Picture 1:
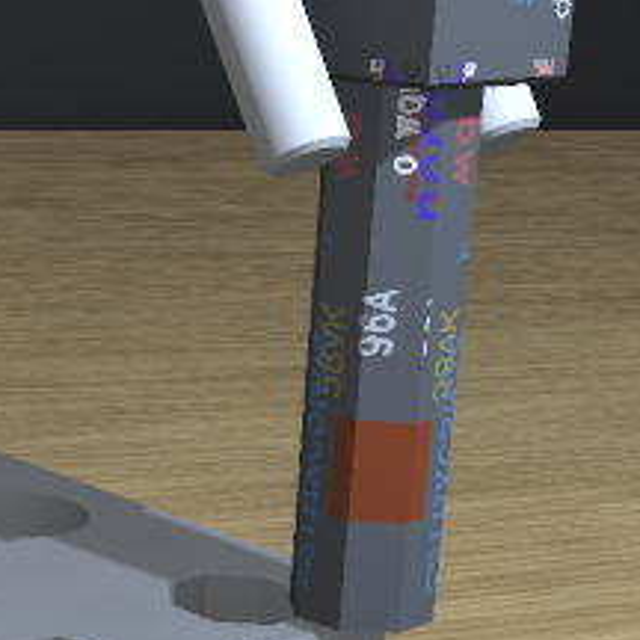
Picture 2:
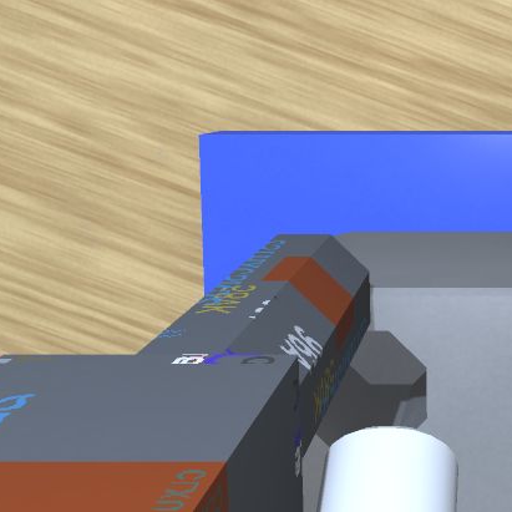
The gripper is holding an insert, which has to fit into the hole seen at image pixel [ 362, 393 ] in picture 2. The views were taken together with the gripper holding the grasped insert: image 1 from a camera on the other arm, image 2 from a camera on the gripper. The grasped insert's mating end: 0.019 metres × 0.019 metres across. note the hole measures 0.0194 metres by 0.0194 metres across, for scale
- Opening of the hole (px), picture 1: [239, 598]
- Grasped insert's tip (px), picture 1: [360, 609]
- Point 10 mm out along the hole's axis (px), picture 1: [245, 531]
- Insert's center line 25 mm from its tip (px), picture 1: [375, 433]
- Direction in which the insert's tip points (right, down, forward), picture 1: [-0.04, 0.94, 0.34]
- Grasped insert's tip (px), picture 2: [306, 297]
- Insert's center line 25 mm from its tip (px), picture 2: [266, 347]
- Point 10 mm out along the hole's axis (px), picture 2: [352, 414]
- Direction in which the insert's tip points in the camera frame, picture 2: [0.00, -0.15, 0.99]
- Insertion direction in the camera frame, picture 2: [0.00, -0.11, 0.99]
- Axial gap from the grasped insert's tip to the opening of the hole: 1 mm
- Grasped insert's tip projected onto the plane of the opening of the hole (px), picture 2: [308, 295]
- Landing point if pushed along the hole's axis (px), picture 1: [359, 618]
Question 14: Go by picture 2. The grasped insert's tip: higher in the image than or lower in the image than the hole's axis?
Higher
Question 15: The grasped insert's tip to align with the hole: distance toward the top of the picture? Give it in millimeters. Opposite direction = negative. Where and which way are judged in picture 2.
-15
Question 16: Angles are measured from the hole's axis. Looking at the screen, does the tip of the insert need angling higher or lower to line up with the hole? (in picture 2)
Lower
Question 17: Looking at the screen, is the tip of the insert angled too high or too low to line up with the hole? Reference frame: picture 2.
Too high
